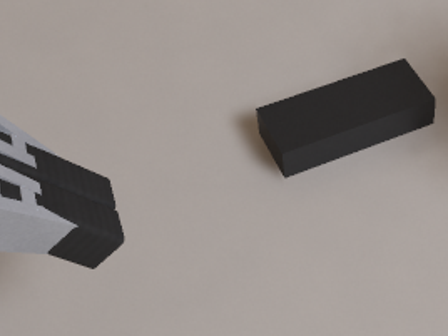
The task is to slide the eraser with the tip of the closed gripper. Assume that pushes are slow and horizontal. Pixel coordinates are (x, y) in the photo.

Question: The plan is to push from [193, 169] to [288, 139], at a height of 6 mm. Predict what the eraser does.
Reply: It slides along with almost no turn.
